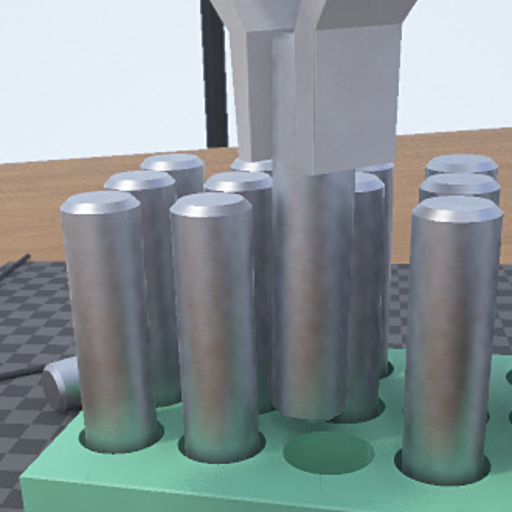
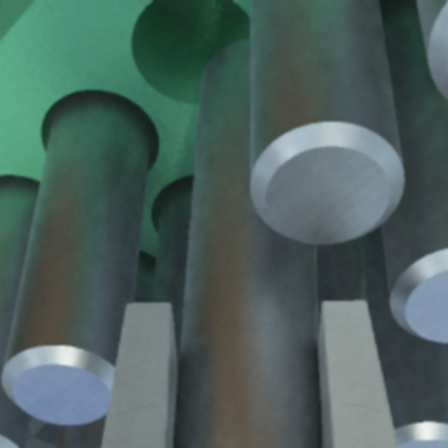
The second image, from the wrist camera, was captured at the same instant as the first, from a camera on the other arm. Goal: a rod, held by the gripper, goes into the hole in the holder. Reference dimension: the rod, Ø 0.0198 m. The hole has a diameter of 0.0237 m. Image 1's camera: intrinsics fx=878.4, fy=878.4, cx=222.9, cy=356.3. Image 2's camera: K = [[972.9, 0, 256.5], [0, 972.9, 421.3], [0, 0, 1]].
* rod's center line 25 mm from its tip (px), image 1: (311, 321)
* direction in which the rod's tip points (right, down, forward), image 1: [0.02, 0.92, 0.38]
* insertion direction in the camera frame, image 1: [0.04, 0.93, 0.37]
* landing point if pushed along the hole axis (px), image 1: (309, 433)
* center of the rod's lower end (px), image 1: (309, 409)
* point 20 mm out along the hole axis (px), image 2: (191, 115)
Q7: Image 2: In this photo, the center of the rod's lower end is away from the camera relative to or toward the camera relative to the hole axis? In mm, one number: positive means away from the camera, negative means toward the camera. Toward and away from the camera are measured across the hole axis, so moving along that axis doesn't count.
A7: 1
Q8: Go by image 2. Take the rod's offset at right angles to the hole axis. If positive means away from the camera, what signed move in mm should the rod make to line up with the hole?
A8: -1 mm
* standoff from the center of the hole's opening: 7 mm
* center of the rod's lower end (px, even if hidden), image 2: (256, 81)
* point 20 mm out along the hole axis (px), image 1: (328, 381)
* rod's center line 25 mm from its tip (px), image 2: (254, 171)
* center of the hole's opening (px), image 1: (328, 452)
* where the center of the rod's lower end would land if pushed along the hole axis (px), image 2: (256, 58)
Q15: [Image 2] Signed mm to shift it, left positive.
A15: 11 mm
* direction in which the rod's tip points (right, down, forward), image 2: [0.01, -0.81, 0.59]
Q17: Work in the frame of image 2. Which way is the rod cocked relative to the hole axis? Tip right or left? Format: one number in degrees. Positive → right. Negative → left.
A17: 1
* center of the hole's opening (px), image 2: (195, 49)
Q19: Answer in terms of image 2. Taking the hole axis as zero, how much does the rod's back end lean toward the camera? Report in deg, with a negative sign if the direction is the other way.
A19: -1
